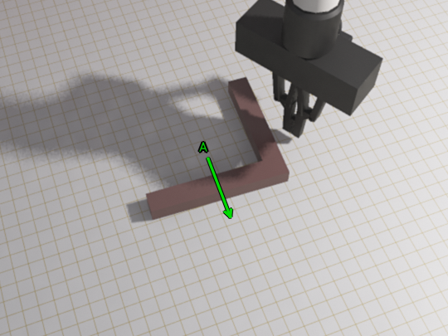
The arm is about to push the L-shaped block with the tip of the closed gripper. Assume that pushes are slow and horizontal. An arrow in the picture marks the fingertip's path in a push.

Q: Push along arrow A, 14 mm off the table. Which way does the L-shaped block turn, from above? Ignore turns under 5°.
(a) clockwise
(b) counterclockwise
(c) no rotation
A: b

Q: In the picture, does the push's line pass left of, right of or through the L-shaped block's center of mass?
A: Left of it

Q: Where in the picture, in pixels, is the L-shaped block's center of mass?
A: [234, 158]

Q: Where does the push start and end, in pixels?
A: From [208, 158] to [230, 216]
